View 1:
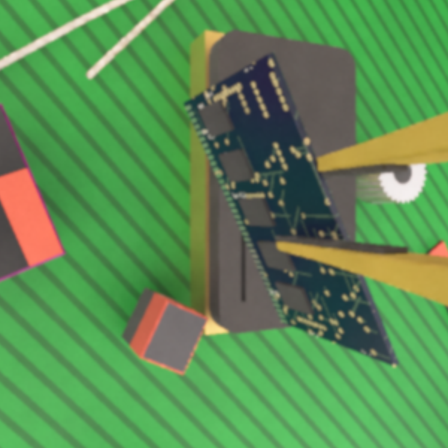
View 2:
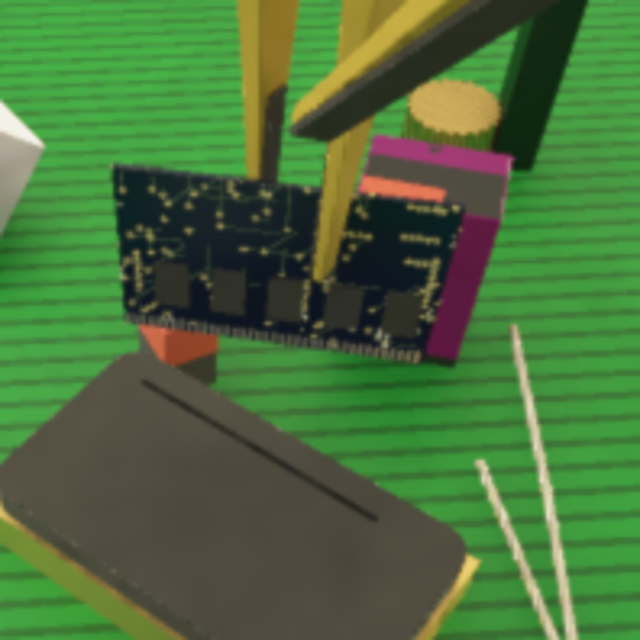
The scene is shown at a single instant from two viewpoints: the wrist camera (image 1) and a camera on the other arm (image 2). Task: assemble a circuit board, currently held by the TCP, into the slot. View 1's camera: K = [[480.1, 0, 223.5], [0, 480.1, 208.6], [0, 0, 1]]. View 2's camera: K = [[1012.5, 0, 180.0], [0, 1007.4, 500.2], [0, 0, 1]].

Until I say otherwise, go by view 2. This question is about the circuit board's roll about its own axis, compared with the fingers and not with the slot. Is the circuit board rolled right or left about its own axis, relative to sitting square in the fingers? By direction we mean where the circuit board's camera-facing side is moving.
Right

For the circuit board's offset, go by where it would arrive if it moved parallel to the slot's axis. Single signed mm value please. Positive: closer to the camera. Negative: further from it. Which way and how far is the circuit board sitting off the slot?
-15.8

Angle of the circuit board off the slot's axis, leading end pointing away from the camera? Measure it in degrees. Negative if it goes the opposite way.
+1

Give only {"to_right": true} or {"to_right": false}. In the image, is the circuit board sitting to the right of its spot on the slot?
{"to_right": true}

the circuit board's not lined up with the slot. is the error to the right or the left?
to the right

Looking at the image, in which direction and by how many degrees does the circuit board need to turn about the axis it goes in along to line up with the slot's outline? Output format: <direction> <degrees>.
clockwise 27

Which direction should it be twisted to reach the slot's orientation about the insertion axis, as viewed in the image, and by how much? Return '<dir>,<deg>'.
clockwise,27

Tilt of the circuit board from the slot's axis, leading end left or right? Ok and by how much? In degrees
1 deg right
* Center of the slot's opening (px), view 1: (243, 198)
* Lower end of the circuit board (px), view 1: (236, 216)
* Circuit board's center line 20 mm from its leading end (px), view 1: (269, 217)
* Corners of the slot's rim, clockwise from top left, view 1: (240, 97), (245, 98), (245, 298), (240, 299)
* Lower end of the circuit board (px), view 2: (271, 341)
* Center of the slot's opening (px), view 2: (253, 447)
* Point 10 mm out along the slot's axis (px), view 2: (255, 423)
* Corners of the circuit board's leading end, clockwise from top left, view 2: (132, 319), (416, 358), (416, 363), (131, 324)
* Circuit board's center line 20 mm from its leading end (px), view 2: (276, 284)
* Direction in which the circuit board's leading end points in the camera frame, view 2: [0.02, 0.55, 0.83]
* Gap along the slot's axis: 24.7 mm
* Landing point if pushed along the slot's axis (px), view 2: (265, 403)
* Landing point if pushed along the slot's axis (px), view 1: (207, 215)

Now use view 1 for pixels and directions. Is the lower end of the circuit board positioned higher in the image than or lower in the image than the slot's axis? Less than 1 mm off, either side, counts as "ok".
Lower

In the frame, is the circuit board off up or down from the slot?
down
